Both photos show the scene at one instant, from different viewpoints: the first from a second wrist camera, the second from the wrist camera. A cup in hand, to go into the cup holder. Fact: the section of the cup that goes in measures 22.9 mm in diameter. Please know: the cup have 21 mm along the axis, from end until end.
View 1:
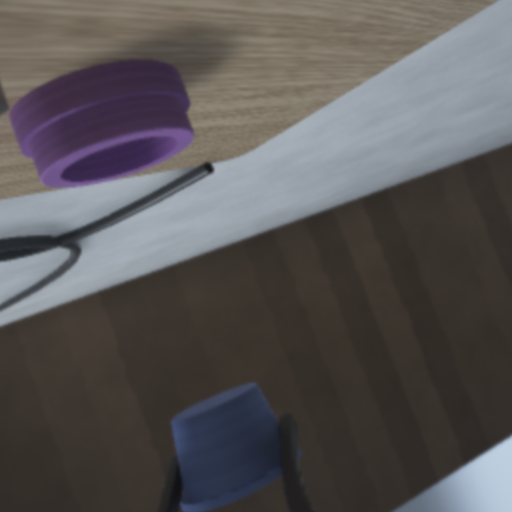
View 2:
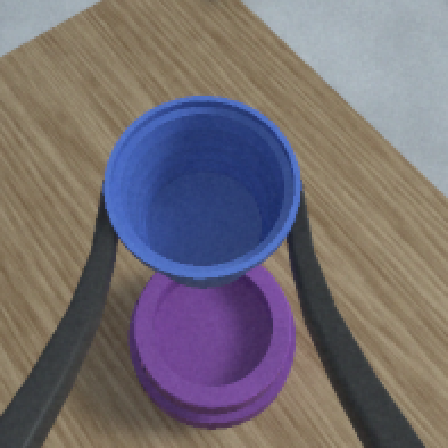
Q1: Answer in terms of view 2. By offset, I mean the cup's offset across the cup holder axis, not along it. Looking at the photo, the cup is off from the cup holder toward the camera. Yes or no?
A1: Yes

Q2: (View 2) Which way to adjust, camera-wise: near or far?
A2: Far.

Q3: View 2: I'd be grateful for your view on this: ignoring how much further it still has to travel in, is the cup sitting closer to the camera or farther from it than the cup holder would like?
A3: closer

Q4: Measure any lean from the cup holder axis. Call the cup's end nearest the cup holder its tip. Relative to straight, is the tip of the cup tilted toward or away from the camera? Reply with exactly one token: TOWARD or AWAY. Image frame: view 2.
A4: AWAY

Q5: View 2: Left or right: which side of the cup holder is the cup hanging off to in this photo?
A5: left

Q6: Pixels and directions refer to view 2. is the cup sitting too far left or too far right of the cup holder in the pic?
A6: too far left
